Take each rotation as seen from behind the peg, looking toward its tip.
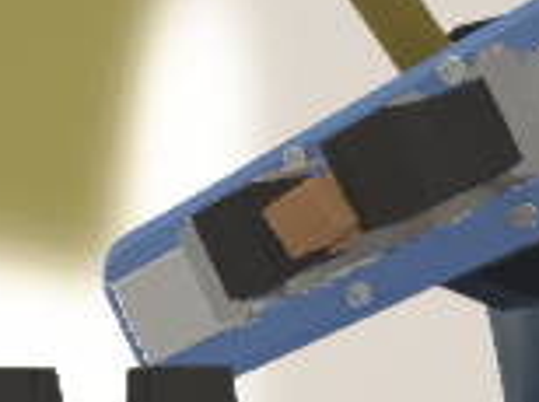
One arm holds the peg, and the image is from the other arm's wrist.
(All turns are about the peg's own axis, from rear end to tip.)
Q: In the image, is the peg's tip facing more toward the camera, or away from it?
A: toward
